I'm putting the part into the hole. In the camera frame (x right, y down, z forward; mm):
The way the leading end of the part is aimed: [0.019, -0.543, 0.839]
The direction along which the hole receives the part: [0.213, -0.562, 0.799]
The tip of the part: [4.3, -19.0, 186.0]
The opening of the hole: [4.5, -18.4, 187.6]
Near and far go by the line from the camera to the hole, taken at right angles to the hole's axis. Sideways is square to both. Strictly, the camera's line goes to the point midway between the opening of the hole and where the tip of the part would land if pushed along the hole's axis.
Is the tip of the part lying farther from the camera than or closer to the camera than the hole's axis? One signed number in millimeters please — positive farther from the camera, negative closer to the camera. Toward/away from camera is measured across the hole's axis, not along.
-1
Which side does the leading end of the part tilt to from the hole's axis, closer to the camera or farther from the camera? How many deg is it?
farther, 6°
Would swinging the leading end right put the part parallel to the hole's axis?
yes
